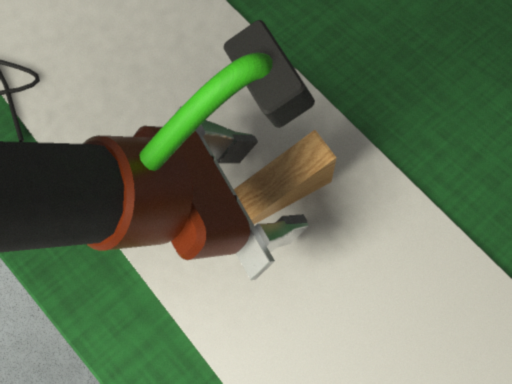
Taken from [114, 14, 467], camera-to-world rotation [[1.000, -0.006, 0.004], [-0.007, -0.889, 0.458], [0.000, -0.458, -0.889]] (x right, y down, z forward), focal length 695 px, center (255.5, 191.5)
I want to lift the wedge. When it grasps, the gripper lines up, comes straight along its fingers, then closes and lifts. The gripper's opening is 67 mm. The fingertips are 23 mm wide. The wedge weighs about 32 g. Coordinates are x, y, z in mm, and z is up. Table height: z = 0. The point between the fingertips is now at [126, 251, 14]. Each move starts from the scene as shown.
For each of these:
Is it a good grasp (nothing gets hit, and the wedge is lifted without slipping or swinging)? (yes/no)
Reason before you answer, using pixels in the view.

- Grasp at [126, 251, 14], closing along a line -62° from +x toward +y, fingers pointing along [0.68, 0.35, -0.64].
Open fingertips: [249, 153] and [292, 224]
Their height above the table: 14 mm
Way in: clear.
The fingers overlap it by 14 mm from their tips.
Width at the pads: 28 mm
Once gripped, the pads press on it head-on.
Weight: about 32 g
Center of mass: [284, 180]
The pads can hold that.
Answer: yes

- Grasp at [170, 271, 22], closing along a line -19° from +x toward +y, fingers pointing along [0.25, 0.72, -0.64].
Open fingertips: [286, 146] and [373, 172]
Their height above the table: 22 mm
Way in: a finger hits the wedge at [276, 168].
Answer: no

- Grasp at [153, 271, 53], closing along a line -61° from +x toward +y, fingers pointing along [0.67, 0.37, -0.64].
Open fingertips: [285, 101] and [335, 172]
Their height above the table: 53 mm
Way in: clear.
Between the pads: nothing. They close 16 mm short of it.
Answer: no

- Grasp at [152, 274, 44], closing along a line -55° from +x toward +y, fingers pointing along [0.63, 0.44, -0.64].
Open fingertips: [279, 108] and [336, 173]
Their height above the table: 44 mm
Way in: clear.
Between the pads: nothing. They close 5 mm short of it.
Answer: no
